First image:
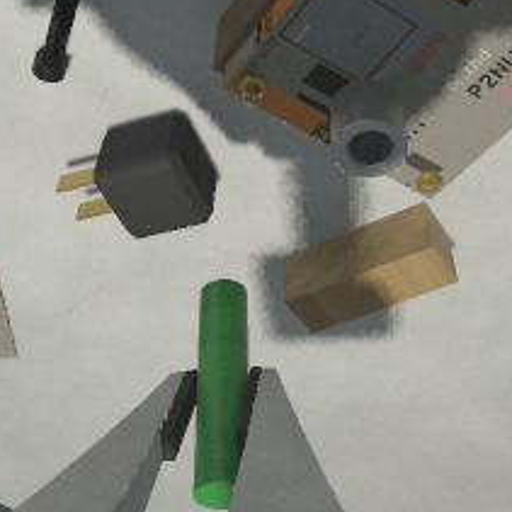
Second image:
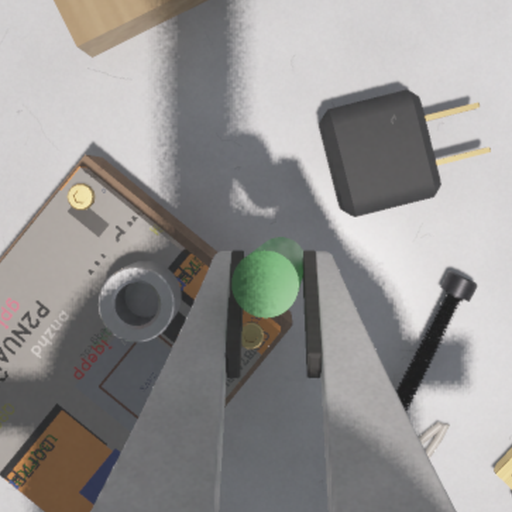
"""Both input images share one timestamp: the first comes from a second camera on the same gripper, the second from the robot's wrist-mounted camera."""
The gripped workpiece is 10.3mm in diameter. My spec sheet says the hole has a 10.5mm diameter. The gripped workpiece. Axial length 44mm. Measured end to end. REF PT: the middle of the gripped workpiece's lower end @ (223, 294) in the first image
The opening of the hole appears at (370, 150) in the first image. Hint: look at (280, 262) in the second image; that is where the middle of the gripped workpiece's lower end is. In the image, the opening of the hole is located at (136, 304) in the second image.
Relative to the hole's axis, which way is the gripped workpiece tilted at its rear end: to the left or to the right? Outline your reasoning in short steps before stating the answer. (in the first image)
Tip at (223, 294)
30 mm back along its center line: (223, 422)
If it were straight, that would be at (212, 422)
The difference has a component of 10.1 px to the right
At about 5.3 px/mm, that's 10.1 / 5.3 = 1.9 mm
Its rear end leans asin(1.9 / 30) = 4° that way, so its tip points to the left
Final answer: Right
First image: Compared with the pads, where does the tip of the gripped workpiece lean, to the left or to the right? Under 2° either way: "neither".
Left
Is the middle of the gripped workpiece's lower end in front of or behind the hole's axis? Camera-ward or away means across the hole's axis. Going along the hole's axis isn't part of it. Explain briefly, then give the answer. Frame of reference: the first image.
The first image: tip at (223, 294), hole at (370, 150)
The second image: tip at (280, 262), hole at (136, 304)
Let g be the gap along the axis, d the offset away from the first image's camera, and s the offset to the right in the first image
s ≈ -33.4 mm
In the first image it looks 27.7 mm out along the axis: 0.66 g + 0.74 d + 0.1 s = 27.7
In the second image it looks -27.3 mm out along the axis: 0.21 g - 0.69 d + 0.69 s = -27.3
Solving: g = 29.9 mm, d = 15.3 mm
Final answer: Behind
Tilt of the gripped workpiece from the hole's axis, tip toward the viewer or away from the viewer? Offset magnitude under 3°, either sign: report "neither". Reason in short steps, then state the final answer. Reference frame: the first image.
Tip at (223, 294)
30 mm back along its center line: (223, 422)
If it were straight, that would be at (212, 422)
The difference has a component of 0.8 px away from the viewer
At about 2.9 px/mm, that's 0.8 / 2.9 = 0.3 mm
Its rear end leans asin(0.3 / 30) = 1° that way, so its tip points toward the viewer
Final answer: neither
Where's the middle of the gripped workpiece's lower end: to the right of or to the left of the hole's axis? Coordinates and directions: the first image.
Left
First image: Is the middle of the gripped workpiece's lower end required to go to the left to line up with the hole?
No
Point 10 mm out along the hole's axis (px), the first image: (374, 179)
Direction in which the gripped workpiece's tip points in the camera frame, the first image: [-0.06, -0.63, 0.78]
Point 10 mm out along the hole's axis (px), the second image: (129, 310)
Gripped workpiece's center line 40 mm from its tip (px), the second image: (266, 281)
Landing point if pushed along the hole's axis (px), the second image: (279, 250)
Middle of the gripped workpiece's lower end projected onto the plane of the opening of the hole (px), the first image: (231, 197)
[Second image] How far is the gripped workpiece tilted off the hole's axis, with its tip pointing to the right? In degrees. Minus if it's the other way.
4
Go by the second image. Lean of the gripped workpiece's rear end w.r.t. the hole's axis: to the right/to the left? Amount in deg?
Left, 4°
